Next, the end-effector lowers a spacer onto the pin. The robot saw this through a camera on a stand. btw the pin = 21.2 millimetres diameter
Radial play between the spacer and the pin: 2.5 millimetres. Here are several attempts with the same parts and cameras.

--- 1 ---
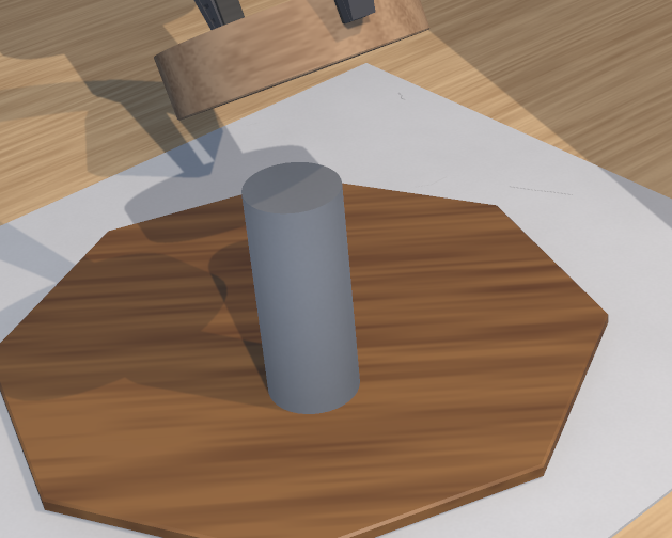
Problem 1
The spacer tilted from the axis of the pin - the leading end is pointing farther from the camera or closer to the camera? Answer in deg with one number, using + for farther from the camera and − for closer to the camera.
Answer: -27
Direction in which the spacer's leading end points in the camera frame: [0.34, 0.93, 0.14]

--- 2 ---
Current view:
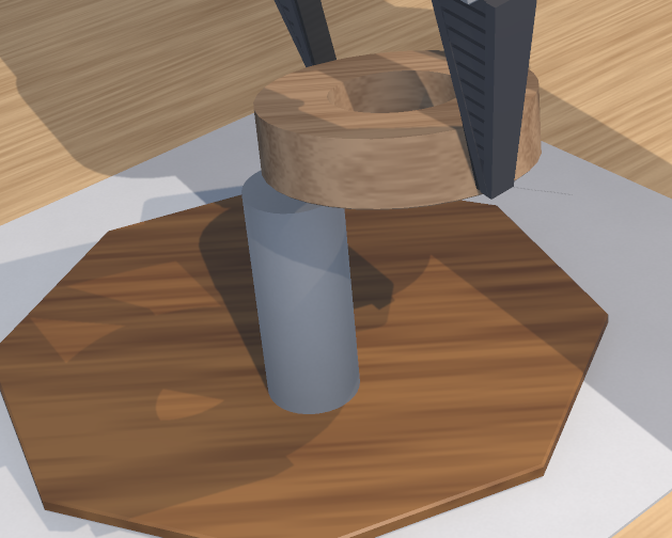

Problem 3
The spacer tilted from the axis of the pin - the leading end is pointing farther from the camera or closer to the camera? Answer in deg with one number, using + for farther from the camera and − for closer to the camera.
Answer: -10
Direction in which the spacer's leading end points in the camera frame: [0.07, 0.91, 0.41]

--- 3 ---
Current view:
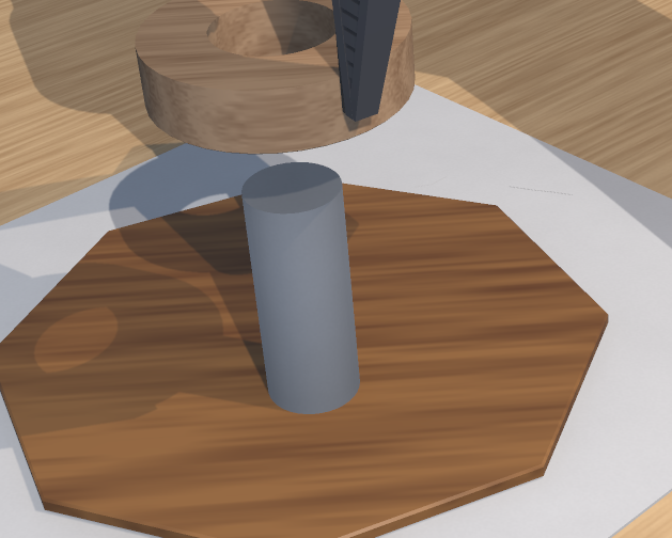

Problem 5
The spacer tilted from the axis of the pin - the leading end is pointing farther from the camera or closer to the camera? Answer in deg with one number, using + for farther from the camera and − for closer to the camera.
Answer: 0
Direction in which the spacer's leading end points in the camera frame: [0.05, 0.83, 0.56]

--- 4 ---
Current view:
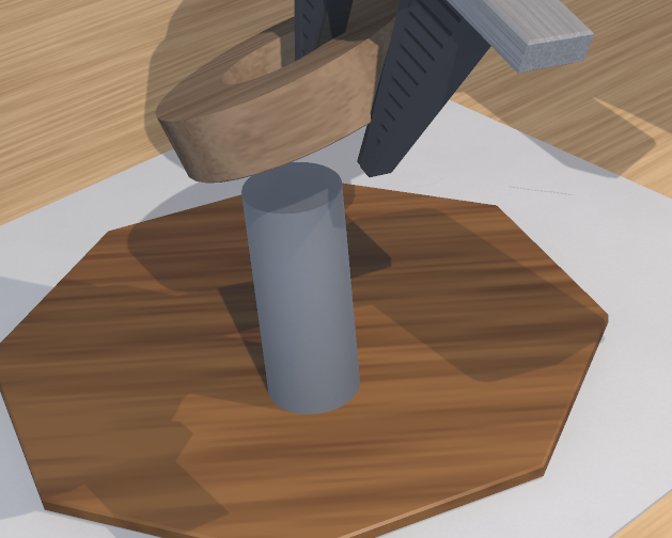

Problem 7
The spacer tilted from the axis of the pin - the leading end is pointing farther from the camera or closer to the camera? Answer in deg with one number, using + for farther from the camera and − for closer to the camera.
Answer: -13
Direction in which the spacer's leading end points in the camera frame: [0.41, 0.84, 0.37]

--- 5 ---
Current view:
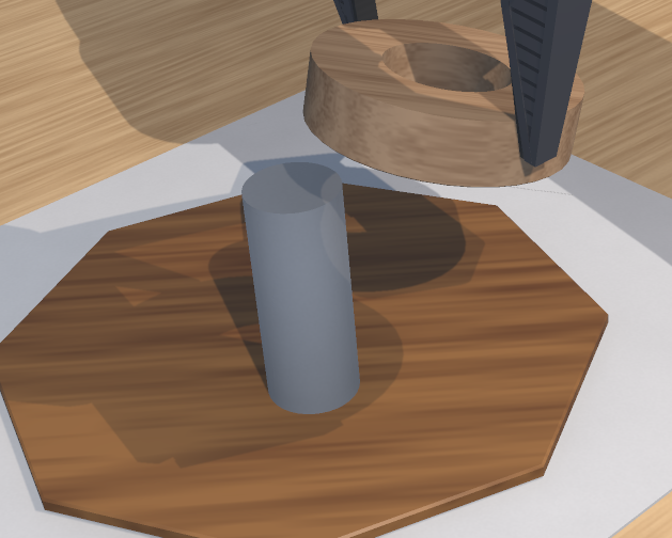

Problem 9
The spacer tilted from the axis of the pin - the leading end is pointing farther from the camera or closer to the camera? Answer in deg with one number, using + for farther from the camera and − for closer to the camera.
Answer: -6
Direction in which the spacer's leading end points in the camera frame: [-0.15, 0.88, 0.46]

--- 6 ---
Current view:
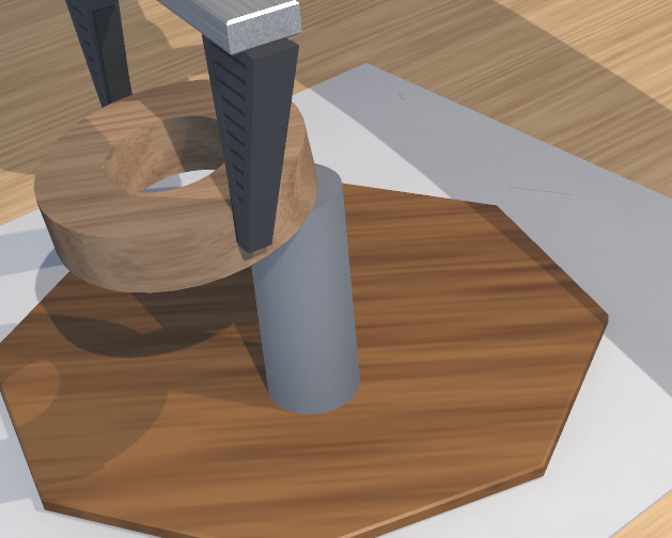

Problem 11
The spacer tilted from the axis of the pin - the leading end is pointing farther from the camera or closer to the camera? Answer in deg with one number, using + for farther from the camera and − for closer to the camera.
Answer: 3
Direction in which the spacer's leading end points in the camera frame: [0.16, 0.77, 0.61]

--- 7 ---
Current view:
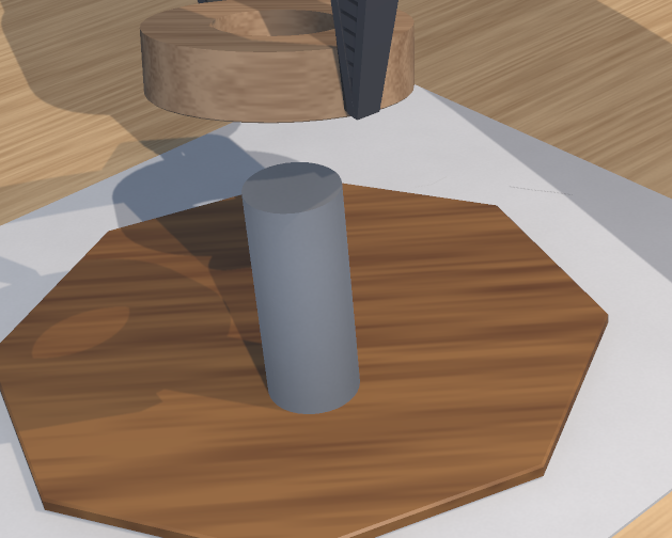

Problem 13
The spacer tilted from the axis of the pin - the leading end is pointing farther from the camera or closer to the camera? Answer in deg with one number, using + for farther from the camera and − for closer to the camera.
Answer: -13
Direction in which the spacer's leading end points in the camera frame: [0.00, 0.93, 0.36]

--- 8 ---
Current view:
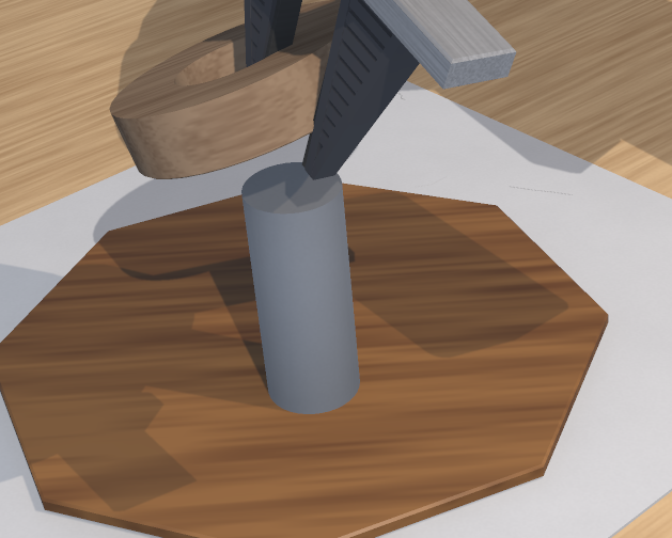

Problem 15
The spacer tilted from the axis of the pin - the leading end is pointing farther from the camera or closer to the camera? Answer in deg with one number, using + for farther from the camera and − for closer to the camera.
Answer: -12
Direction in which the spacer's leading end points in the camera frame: [0.35, 0.85, 0.39]
